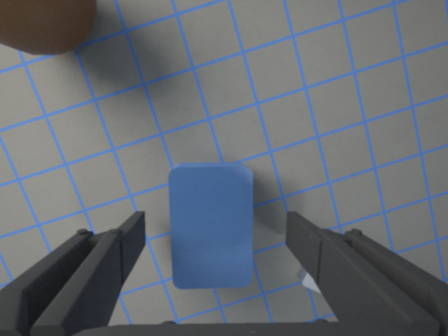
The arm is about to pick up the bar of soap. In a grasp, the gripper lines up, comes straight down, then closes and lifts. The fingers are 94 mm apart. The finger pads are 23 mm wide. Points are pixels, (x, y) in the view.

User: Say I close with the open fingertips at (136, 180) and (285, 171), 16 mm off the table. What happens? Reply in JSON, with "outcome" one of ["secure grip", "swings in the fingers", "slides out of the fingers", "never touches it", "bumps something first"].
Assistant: {"outcome": "secure grip"}
